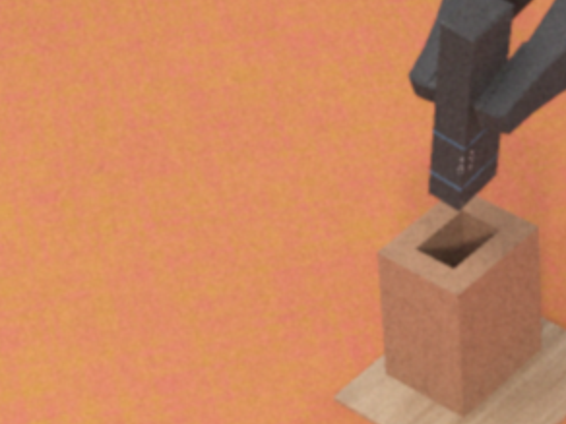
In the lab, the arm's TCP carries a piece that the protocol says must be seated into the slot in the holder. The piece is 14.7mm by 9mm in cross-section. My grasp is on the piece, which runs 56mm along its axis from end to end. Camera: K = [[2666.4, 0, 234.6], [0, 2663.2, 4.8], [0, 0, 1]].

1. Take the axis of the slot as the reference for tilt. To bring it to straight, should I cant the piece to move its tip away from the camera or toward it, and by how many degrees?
Tip toward the camera, 9°
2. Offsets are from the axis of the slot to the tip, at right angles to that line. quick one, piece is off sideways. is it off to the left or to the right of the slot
to the right
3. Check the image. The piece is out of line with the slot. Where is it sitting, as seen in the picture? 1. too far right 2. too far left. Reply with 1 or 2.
1
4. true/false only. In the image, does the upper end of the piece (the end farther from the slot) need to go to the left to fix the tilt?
true
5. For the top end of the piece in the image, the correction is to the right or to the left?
left
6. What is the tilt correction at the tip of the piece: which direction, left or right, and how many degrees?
Right, 5°
